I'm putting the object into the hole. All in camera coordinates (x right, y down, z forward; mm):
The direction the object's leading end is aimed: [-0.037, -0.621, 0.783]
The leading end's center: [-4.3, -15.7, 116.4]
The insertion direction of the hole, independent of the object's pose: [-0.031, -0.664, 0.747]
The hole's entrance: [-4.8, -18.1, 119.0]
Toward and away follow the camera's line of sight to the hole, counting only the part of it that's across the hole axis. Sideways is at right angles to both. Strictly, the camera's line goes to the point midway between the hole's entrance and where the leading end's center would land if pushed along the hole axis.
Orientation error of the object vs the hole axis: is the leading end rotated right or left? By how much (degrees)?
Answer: 0°
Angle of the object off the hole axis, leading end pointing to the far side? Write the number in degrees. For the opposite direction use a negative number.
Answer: 3
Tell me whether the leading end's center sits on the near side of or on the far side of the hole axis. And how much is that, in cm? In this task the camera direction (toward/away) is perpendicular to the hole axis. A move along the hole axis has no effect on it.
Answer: far side, 0.02 cm
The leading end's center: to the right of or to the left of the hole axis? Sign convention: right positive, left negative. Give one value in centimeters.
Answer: 0.03
